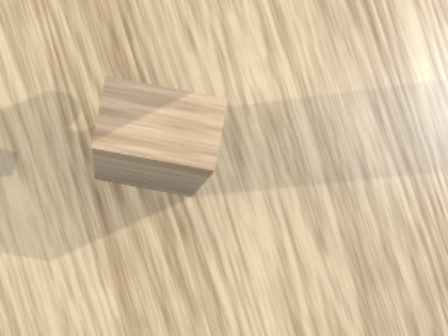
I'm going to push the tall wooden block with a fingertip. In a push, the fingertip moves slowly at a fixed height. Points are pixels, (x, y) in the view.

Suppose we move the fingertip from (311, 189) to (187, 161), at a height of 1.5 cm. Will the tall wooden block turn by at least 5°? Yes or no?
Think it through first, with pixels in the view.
In the view, it goes mostly left.
The center of mass is at (153, 143). Projected to the push's height, it's at (150, 153).
The push's line passes through the center of mass.
Pushing left, through the center of mass, slides it with almost no turn.
Answer: No
